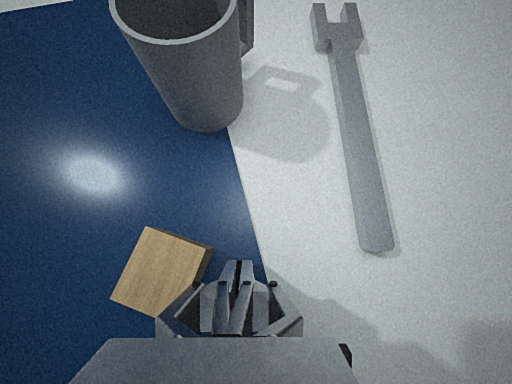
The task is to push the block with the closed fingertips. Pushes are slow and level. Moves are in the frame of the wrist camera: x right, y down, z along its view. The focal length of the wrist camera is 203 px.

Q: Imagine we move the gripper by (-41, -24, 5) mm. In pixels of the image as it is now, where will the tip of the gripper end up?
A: (188, 242)

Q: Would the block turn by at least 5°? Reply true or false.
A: true

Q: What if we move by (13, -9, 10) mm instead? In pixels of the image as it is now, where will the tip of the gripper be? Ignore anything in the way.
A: (256, 259)
